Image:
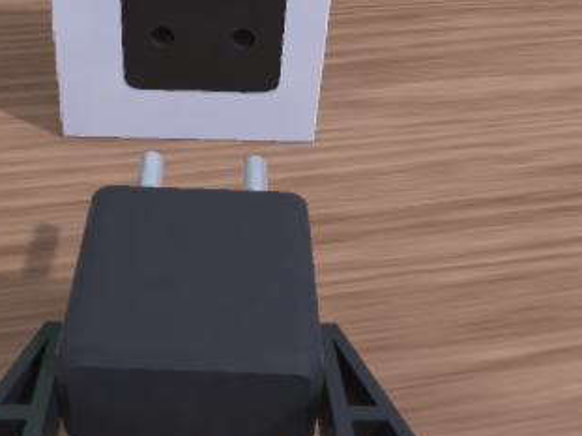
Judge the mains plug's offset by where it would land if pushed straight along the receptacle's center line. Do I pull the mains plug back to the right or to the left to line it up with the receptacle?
left

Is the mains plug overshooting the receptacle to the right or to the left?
right

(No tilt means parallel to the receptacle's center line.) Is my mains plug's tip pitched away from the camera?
No.
